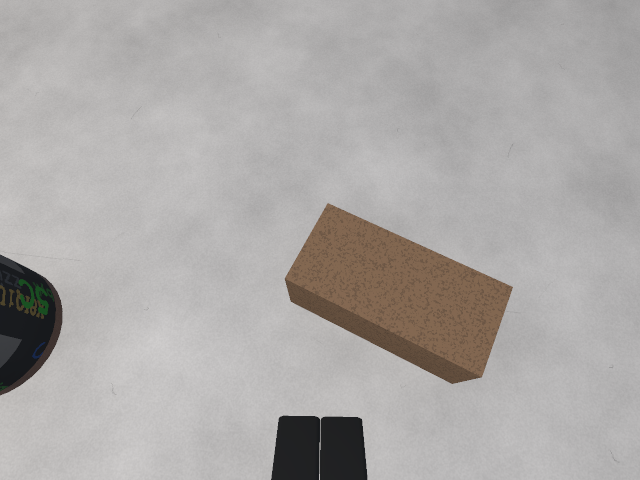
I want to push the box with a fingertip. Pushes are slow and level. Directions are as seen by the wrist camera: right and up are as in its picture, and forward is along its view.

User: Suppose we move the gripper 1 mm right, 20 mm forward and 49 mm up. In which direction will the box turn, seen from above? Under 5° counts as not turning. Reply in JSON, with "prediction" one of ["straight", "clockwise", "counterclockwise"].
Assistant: {"prediction": "clockwise"}

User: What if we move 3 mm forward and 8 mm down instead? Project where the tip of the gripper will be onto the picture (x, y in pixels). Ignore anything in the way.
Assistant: (319, 442)
